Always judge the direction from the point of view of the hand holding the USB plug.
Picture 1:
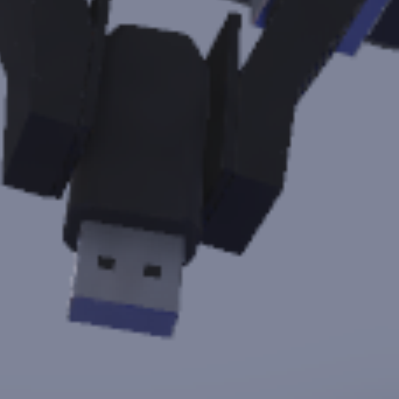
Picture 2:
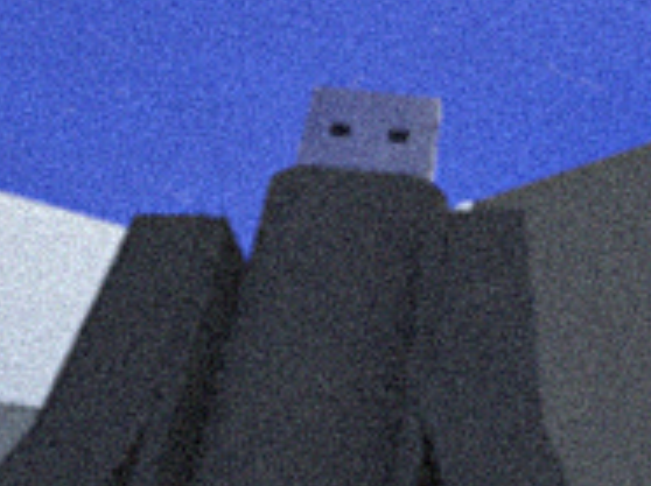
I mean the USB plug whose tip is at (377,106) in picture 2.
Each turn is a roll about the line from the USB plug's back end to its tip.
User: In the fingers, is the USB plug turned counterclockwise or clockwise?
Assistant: Clockwise

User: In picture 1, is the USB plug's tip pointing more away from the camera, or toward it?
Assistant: Toward
